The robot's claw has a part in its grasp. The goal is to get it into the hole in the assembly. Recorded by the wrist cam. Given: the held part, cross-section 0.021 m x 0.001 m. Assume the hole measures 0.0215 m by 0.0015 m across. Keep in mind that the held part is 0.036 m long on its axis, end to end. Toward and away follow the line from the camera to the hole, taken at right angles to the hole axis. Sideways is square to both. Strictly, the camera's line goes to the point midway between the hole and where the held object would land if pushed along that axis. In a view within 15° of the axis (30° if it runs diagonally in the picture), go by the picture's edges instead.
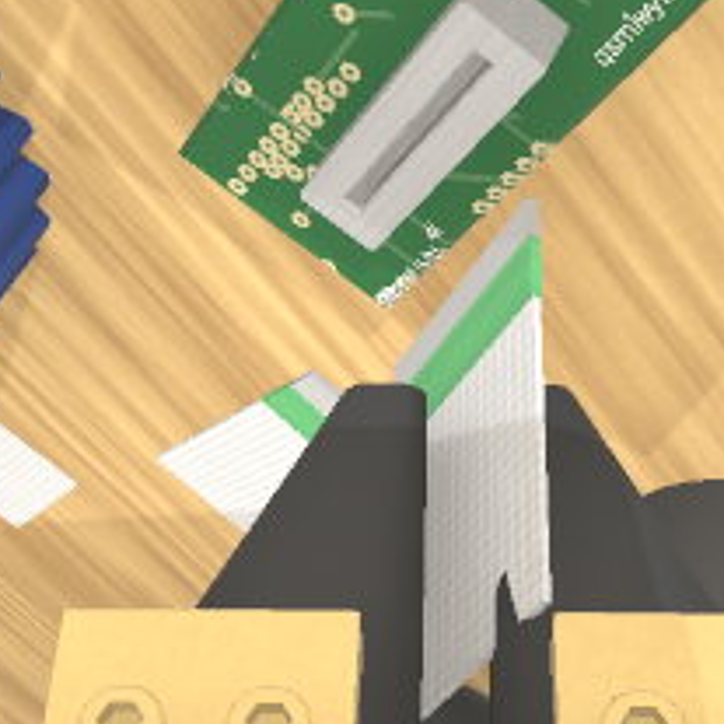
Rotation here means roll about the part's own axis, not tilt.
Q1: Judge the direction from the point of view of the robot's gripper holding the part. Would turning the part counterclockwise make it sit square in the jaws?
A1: yes

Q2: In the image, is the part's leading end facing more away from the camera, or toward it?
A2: away

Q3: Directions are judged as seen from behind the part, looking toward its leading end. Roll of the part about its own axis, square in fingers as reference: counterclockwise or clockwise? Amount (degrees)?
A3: 29 degrees clockwise

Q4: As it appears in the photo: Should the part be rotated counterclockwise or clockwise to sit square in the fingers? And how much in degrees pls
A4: 29 degrees counterclockwise
